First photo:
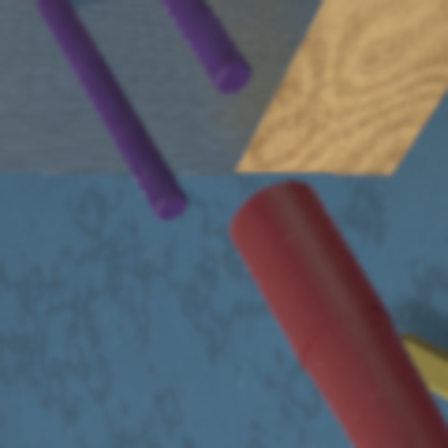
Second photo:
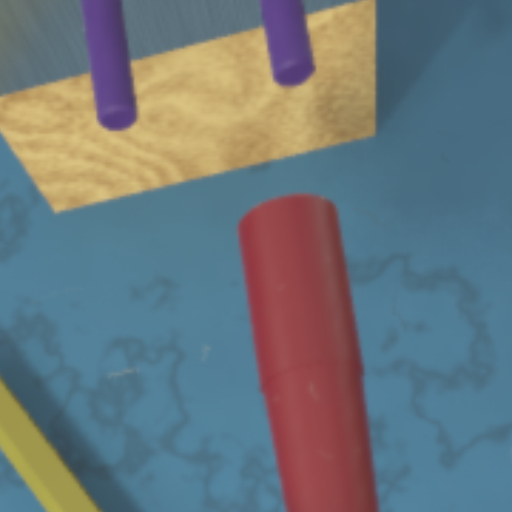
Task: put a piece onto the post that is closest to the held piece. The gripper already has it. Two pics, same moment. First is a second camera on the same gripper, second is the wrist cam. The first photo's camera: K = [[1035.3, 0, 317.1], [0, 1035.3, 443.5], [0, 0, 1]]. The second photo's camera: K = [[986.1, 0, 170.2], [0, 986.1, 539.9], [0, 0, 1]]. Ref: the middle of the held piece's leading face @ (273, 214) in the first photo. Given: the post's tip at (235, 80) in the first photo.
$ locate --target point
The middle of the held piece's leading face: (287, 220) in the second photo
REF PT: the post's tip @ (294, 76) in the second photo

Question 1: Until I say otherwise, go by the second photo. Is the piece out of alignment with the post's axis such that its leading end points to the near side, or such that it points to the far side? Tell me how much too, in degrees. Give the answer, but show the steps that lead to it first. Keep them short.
Leading end at (287, 220)
30 mm back along its center line: (318, 422)
If it were straight, that would be at (322, 424)
The difference has a component of 2.0 px to the near side
At about 1.96 px/mm, that's 2.0 / 1.96 = 1.0 mm
Its tail end leans asin(1.0 / 30) = 2° that way, so its leading end points to the far side
Final answer: far side, 2°

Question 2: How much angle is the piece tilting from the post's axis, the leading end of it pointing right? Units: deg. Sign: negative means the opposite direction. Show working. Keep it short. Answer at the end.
Leading end at (287, 220)
30 mm back along its center line: (318, 422)
If it were straight, that would be at (322, 424)
The difference has a component of 3.2 px left
At about 7.52 px/mm, that's 3.2 / 7.52 = 0.4 mm
Its tail end leans asin(0.4 / 30) = 1° that way, so its leading end points right
Final answer: +1

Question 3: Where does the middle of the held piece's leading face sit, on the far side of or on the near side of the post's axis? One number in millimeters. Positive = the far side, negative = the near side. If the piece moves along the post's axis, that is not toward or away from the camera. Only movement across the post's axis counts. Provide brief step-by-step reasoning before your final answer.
The second photo: leading end at (287, 220), post at (294, 76)
The first photo: leading end at (273, 214), post at (235, 80)
Let g be the gap along the axis, d the offset away from the second photo's camera, and s the offset to the right in the second photo
s ≈ -4.6 mm
In the second photo it looks 17.8 mm out along the axis: 0.83 g + 0.55 d + 0.01 s = 17.8
In the first photo it looks -6.2 mm across the axis (right is positive): 0.64 d + 0.77 s = -6.2
Solving: g = 24.3 mm, d = -4.2 mm
Final answer: -4.2
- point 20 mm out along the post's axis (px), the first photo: (295, 170)
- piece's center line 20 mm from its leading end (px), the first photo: (333, 318)
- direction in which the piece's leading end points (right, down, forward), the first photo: [-0.44, -0.81, 0.39]
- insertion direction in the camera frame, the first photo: [-0.47, -0.80, 0.37]
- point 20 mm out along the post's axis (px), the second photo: (316, 199)
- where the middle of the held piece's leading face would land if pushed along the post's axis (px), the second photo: (260, 67)
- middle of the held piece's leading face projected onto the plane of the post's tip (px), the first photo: (202, 103)
